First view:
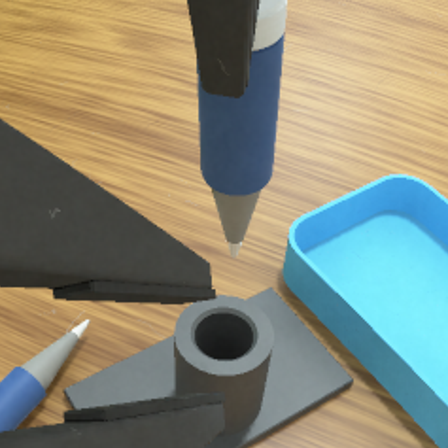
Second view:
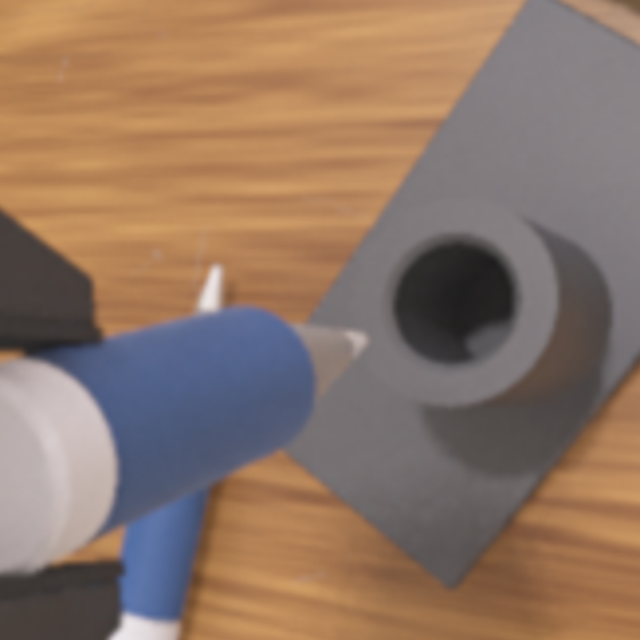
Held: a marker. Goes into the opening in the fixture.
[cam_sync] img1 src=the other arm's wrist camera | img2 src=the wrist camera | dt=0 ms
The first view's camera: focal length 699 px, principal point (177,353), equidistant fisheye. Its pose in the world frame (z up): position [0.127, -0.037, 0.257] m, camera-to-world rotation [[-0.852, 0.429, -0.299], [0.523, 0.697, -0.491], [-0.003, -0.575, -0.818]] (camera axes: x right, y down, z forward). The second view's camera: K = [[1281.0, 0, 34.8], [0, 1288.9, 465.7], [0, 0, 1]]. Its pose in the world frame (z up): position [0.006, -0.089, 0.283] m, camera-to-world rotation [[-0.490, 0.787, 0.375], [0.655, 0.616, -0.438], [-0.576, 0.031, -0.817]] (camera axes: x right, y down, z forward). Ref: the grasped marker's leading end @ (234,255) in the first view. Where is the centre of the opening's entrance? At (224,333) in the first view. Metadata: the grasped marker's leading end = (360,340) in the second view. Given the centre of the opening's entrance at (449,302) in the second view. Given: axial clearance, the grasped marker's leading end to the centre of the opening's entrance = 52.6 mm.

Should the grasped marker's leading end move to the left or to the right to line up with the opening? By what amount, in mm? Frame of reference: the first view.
1 mm left

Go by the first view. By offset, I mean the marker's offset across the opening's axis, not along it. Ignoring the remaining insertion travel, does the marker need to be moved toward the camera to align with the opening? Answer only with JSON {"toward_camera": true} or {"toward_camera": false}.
{"toward_camera": false}

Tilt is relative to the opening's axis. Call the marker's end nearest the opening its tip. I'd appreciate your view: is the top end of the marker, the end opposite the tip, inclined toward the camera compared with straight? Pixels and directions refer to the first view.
Yes

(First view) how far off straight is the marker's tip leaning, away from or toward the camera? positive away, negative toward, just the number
+9.8°

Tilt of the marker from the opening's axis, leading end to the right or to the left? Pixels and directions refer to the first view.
right

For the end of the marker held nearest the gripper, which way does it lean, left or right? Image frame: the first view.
left

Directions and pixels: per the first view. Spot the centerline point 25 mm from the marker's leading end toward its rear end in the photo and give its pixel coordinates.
(235,204)

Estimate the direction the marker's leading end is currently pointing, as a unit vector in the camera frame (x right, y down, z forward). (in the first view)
[0.05, 0.43, 0.90]

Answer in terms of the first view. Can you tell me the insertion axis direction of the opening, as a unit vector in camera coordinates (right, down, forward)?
[0.00, 0.57, 0.82]

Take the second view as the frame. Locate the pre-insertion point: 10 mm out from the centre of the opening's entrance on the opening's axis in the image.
(431,298)

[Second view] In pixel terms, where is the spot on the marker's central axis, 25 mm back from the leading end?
(293,364)

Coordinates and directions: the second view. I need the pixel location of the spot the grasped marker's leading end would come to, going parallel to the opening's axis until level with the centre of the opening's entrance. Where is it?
(469,354)

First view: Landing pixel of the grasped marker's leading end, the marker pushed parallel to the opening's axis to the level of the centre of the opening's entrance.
(225,355)

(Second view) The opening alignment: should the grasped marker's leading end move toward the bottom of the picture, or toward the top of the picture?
up

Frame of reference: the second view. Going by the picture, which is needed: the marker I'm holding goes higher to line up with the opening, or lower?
higher
